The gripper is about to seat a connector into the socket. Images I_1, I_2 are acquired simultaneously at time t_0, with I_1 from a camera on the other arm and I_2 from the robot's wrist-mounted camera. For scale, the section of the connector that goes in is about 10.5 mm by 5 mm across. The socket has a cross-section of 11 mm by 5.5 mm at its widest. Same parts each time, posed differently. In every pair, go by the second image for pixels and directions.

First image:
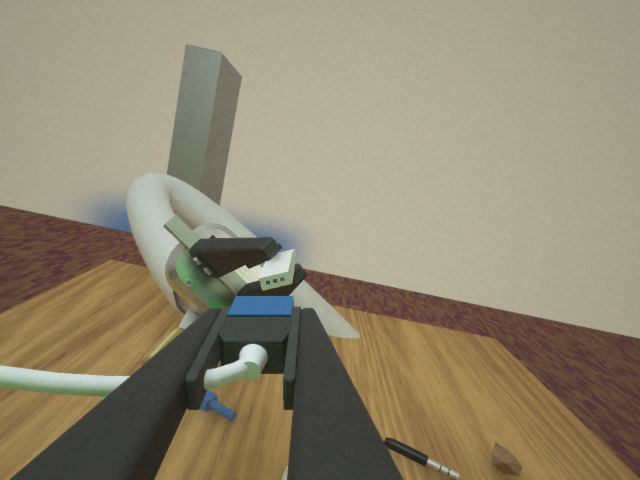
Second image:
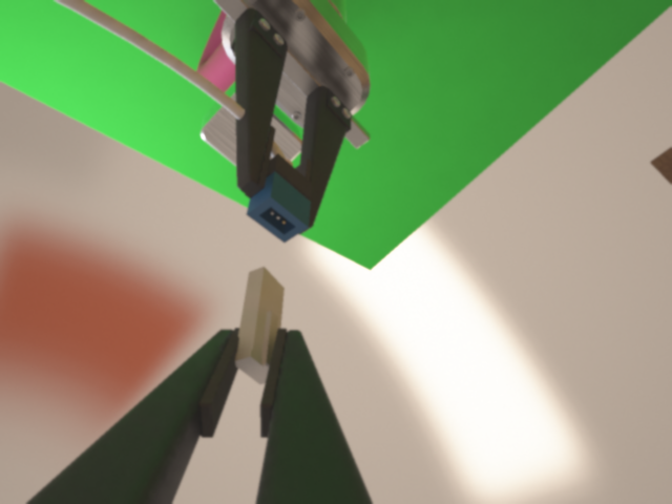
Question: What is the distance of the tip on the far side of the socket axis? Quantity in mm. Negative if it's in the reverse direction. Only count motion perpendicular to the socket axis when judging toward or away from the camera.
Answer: 2

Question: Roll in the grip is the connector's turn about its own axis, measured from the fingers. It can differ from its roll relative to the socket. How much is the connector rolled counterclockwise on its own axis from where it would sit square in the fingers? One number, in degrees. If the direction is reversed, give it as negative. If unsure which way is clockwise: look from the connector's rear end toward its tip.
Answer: 29.2

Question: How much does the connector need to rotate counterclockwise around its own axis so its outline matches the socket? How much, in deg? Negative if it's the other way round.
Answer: 13.9

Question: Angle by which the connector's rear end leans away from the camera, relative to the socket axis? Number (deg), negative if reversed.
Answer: -1.7
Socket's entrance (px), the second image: [277, 221]
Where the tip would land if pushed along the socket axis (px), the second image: [275, 225]
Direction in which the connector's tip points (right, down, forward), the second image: [-0.01, -0.72, 0.70]

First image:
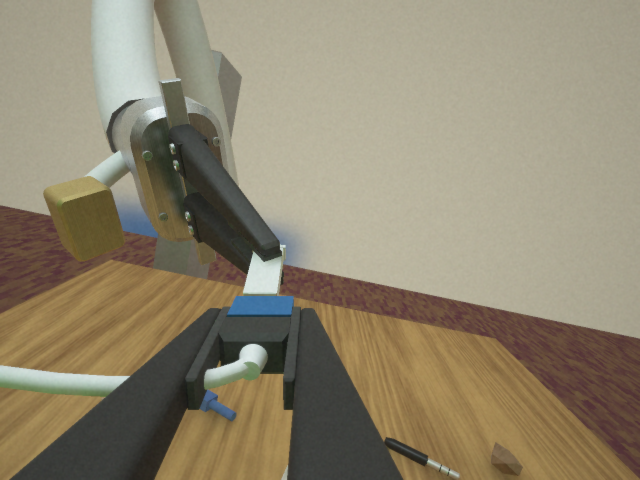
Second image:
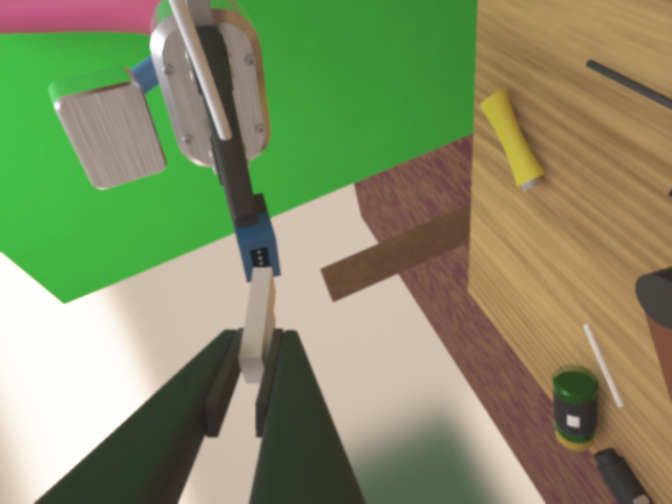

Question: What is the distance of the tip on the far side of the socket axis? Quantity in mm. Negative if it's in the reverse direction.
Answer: -3

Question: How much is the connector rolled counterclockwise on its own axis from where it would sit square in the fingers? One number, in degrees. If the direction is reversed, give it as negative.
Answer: 3.2

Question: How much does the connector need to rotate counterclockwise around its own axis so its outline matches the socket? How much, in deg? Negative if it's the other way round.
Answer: -0.8
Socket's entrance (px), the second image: [261, 261]
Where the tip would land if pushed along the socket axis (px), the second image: [259, 255]
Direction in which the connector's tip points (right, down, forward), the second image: [-0.01, -0.72, 0.70]
